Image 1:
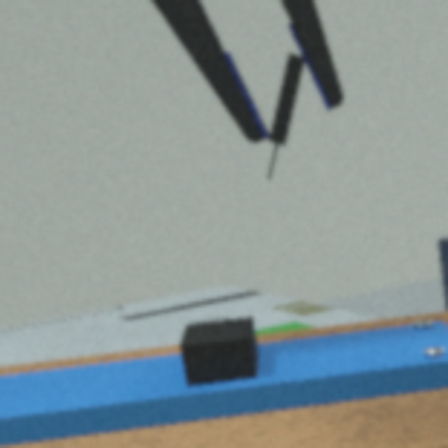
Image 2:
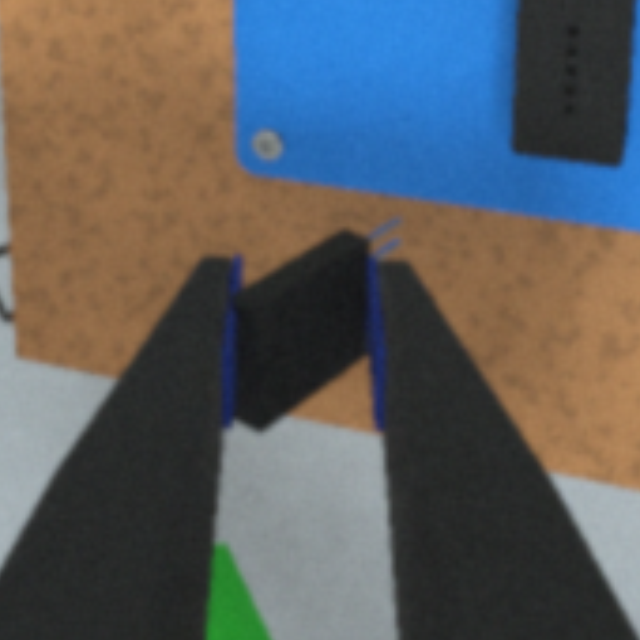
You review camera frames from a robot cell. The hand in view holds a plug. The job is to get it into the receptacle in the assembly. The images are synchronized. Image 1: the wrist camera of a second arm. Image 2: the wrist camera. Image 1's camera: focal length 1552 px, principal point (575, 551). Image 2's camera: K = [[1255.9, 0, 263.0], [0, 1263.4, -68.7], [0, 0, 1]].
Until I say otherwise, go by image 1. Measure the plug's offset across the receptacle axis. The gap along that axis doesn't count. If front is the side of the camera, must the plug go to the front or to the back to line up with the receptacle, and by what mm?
To the front, 13.9 mm.

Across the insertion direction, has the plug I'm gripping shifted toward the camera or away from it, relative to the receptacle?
It has shifted away from the camera.

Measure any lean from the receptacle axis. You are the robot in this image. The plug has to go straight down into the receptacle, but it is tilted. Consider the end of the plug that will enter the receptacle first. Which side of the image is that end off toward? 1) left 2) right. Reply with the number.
1

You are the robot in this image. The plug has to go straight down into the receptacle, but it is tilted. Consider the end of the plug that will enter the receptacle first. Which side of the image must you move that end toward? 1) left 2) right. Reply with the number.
2

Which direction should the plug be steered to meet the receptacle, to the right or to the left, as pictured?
It should be steered to the left.

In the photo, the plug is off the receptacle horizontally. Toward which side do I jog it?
The left side

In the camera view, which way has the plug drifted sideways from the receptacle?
To the right
